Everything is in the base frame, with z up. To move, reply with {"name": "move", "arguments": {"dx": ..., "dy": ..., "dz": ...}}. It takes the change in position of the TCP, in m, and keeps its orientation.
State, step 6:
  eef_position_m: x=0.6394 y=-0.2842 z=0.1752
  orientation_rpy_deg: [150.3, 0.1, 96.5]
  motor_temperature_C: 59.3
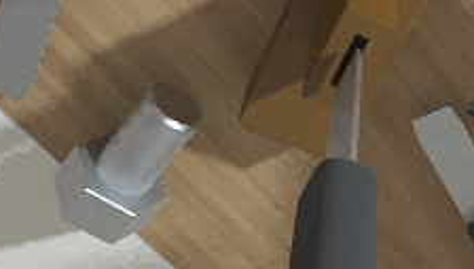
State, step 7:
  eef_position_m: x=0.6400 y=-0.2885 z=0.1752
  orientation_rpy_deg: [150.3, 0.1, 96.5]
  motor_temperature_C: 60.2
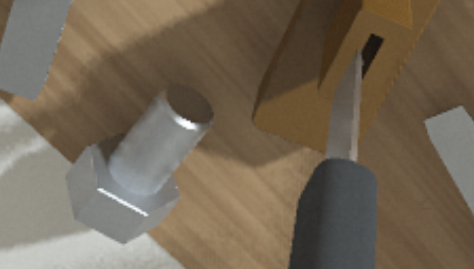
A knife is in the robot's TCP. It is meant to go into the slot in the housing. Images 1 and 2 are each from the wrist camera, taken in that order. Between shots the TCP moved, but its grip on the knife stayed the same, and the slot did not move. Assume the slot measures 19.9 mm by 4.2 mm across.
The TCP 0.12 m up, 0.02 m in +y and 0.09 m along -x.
{"name": "move", "arguments": {"dx": -0.0900, "dy": 0.0200, "dz": 0.1200}}

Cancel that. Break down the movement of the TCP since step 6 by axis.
x=0.0006 y=-0.0043 z=0.0000
